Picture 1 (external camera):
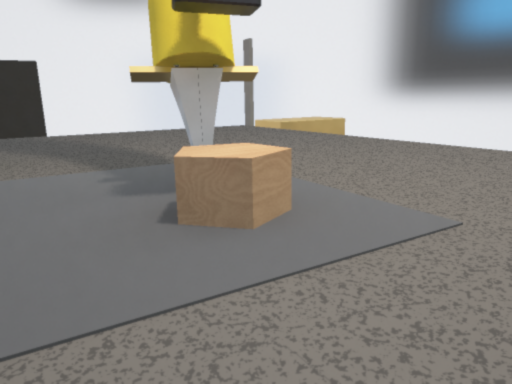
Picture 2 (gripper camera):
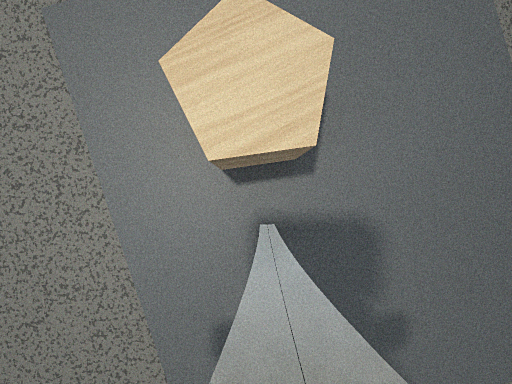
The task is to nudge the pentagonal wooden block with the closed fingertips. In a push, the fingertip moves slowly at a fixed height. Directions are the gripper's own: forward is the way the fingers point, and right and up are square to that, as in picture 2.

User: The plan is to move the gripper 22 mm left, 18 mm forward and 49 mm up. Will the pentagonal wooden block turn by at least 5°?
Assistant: Yes

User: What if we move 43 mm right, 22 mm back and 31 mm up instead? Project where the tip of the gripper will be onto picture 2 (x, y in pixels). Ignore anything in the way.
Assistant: (359, 198)
